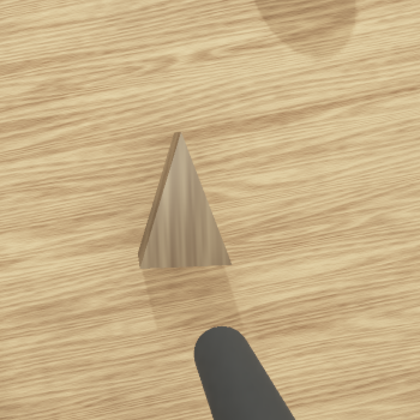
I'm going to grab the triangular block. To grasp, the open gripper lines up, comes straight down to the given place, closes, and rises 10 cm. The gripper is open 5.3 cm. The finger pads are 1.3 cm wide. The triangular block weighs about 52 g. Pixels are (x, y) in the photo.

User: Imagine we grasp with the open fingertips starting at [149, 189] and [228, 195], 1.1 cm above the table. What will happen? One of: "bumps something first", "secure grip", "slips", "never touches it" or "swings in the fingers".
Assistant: secure grip
